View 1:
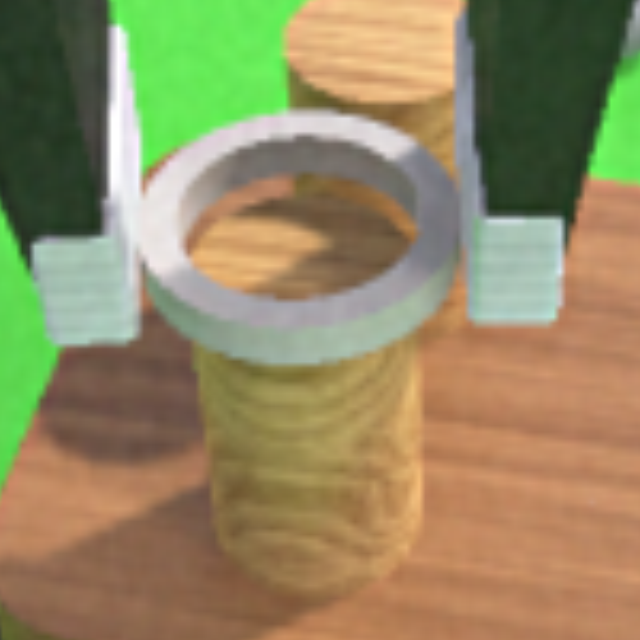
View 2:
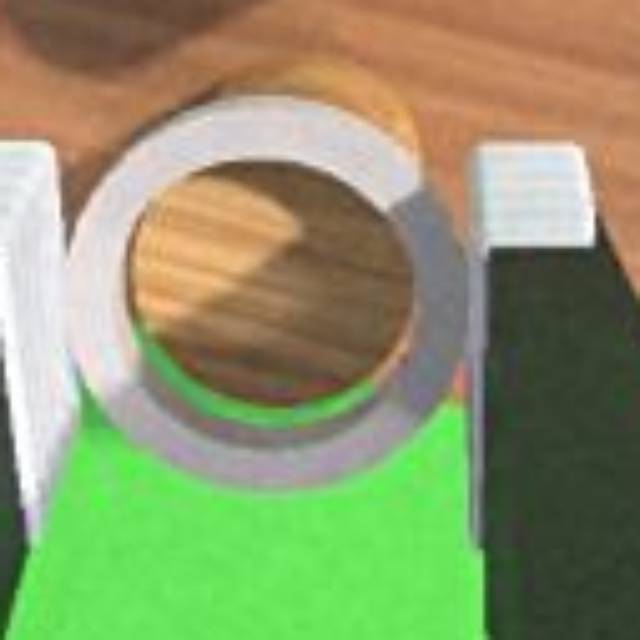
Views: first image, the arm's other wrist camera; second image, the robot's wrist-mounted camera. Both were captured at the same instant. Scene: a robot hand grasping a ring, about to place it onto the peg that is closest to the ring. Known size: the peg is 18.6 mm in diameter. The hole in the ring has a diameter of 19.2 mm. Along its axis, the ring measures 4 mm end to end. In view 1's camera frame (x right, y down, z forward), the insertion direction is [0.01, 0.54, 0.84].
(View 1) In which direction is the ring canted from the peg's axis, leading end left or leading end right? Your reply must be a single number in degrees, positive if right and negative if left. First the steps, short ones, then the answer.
Leading end at (301, 253)
10 mm back along its center line: (295, 157)
If it were straight, that would be at (295, 158)
The difference has a component of 0.0 px left
At about 13.27 px/mm, that's 0.0 / 13.27 = 0.0 mm
Its back end leans asin(0.0 / 10) = 0° that way
Answer: 0

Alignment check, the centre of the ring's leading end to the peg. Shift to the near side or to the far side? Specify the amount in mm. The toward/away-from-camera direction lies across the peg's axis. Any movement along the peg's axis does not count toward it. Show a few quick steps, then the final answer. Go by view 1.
View 1: leading end at (301, 253), peg at (302, 271)
View 2: leading end at (270, 287), peg at (273, 276)
Let g be the gap along the axis, d the offset away from view 1's camera, and s the offset to the right in view 1
s ≈ 0.0 mm
In view 1 it looks 1.5 mm out along the axis: 0.72 g + 0.69 d = 1.5
In view 2 it looks 0.7 mm out along the axis: 0.32 g - 0.9 d - 0.3 s = 0.7
Solving: g = 2.1 mm, d = 0.0 mm
Answer: 0.0 mm
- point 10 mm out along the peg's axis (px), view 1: (296, 178)
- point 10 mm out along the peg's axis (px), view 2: (258, 327)
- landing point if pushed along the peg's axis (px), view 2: (273, 277)
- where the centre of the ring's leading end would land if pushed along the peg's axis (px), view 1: (302, 272)

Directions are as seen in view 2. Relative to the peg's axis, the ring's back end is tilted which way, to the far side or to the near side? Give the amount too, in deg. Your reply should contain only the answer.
0°
